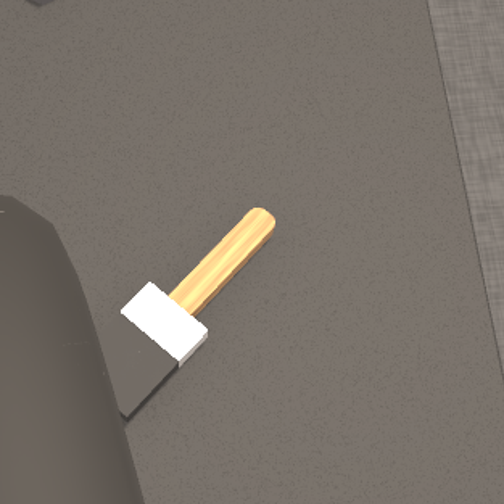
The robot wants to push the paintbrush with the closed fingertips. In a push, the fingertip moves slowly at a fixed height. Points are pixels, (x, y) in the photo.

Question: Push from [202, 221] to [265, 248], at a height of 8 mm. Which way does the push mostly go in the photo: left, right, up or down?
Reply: right

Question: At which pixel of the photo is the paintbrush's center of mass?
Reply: [170, 318]

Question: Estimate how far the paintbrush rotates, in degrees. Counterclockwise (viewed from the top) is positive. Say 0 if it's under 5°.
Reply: -17
